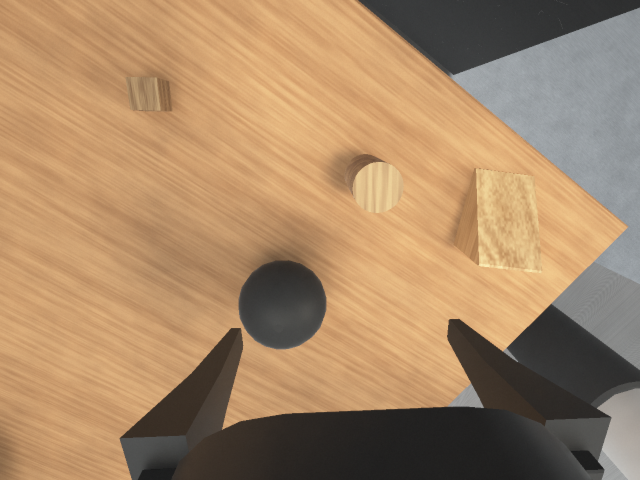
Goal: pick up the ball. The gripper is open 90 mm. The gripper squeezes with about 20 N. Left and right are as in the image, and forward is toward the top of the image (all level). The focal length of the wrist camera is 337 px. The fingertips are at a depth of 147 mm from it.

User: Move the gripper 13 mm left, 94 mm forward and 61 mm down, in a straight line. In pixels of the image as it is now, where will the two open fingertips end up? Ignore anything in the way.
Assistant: (227, 112) and (401, 105)

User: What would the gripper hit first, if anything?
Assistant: Nothing

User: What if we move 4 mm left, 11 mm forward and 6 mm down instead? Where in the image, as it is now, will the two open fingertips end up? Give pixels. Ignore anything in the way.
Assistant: (234, 306) and (436, 298)

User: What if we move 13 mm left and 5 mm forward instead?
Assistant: (211, 328) and (419, 319)

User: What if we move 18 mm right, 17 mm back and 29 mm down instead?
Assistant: (289, 331) and (456, 324)

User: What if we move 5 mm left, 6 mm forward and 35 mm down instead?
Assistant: (244, 287) and (414, 280)

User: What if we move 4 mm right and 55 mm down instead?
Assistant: (268, 281) and (419, 275)

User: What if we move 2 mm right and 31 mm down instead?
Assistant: (258, 301) and (429, 294)

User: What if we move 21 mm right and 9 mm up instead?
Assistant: (288, 350) and (507, 341)

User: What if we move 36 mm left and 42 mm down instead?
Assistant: (191, 292) and (353, 285)
